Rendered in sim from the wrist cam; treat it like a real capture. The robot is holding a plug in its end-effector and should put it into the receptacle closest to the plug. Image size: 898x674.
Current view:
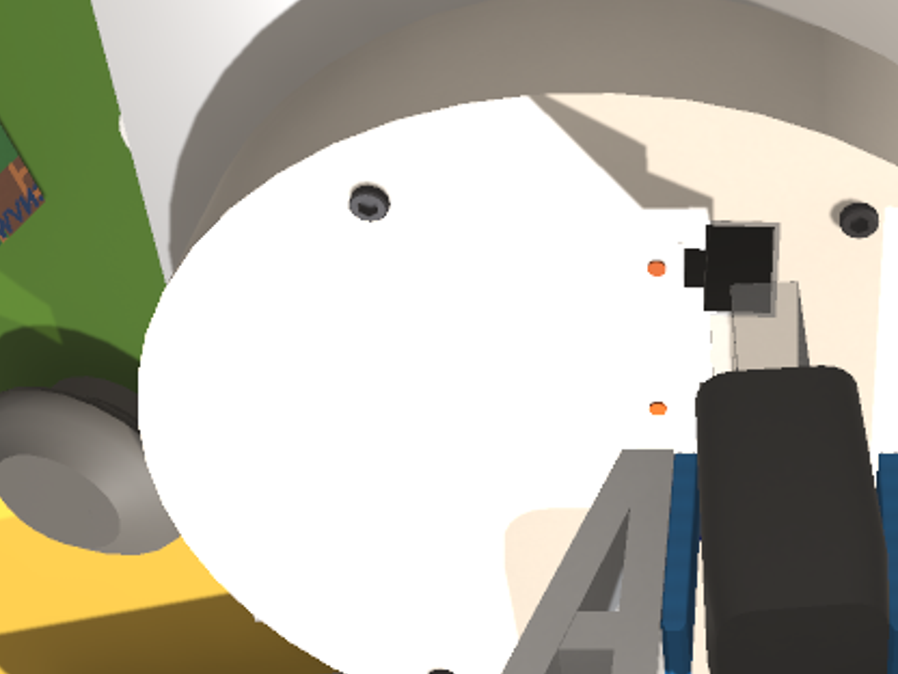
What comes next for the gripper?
Tilt the plug's back end 5° left and 3° away from the camera, pivoting on its tip. Twist it 3° clockwise, as seen from its back end. Move the plug 2.9 mm left. Then slide it straight in.
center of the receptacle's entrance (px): x=738, y=269
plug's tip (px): x=764, y=326
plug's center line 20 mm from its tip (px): x=781, y=476
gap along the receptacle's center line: 8.6 mm
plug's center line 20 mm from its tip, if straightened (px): x=762, y=486
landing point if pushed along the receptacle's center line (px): x=766, y=267
